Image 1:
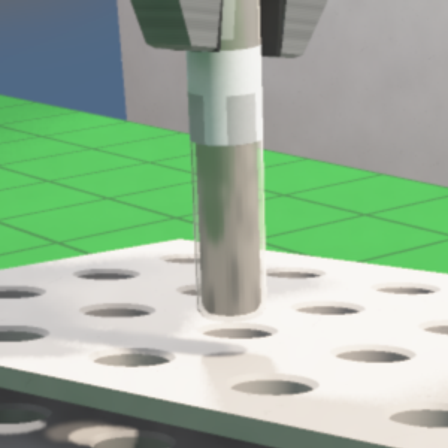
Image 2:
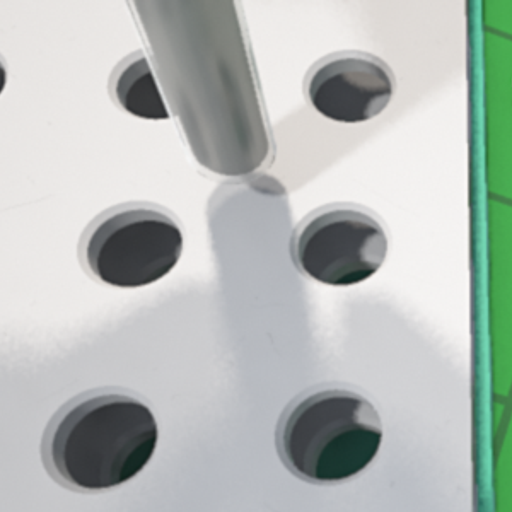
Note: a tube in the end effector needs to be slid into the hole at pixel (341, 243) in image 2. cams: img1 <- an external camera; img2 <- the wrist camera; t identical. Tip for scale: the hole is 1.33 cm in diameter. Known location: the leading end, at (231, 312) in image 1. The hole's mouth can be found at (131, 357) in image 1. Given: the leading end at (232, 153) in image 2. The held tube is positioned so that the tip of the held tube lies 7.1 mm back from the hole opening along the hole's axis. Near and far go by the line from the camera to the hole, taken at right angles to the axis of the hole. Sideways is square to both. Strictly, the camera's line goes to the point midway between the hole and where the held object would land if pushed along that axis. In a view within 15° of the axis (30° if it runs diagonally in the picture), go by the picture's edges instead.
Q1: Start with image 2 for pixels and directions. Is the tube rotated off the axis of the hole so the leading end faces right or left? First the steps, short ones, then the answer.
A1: Leading end at (232, 153)
20 mm back along its center line: (196, 37)
If it were straight, that would be at (173, 40)
The difference has a component of 22.5 px right
At about 8.82 px/mm, that's 22.5 / 8.82 = 2.6 mm
Its back end leans asin(2.6 / 20) = 7° that way, so its leading end points left
Answer: Left
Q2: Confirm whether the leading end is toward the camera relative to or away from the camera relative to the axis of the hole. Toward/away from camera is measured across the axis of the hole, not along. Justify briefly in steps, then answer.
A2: Image 2: leading end at (232, 153), hole at (341, 243)
Image 1: leading end at (231, 312), hole at (131, 357)
Let g be the gap along the axis, d the offset away from image 2's camera, and s the offset to the right in image 2
s ≈ -8.7 mm
In image 2 it looks 16.2 mm out along the axis: 0.56 g + 0.83 d + 0.05 s = 16.2
In image 1 it looks 7.7 mm out along the axis: 0.98 g - 0.06 d - 0.21 s = 7.7
Solving: g = 6.9 mm, d = 15.4 mm
Answer: Away
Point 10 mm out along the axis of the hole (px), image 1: (131, 299)
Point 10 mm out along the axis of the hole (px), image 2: (325, 203)
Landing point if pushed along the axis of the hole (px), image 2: (249, 184)
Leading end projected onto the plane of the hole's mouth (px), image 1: (231, 352)
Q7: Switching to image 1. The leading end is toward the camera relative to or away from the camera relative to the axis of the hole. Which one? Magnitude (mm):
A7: Away, 4.3 mm
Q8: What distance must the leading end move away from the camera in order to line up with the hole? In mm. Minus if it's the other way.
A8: -4.3
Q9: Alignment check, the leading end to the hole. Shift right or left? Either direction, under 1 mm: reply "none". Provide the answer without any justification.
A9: Left
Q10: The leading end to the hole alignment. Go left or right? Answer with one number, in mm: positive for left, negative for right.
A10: 17.2
